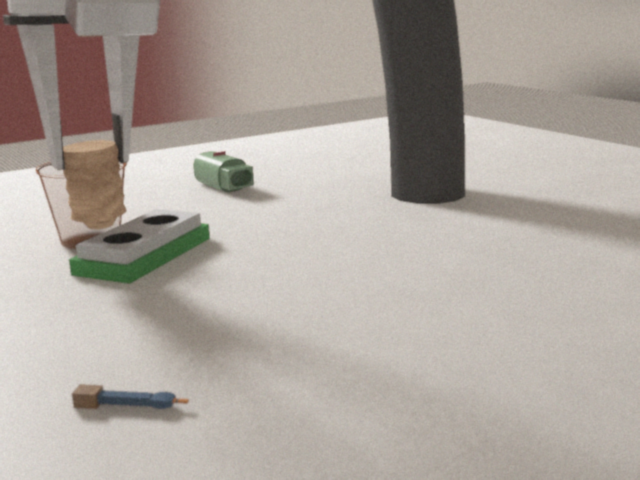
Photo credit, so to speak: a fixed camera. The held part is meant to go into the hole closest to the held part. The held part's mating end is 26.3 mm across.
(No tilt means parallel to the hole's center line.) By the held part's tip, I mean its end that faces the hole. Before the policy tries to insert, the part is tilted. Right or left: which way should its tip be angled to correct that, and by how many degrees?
Left, 2 degrees
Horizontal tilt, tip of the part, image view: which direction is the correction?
Left
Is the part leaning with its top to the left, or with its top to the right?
Top to the left
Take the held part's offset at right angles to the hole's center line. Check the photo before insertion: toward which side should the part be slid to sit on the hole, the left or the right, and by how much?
The right, 14.8 mm
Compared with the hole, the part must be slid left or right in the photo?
Right
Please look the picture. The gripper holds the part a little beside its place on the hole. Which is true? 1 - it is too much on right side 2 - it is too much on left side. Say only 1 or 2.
2
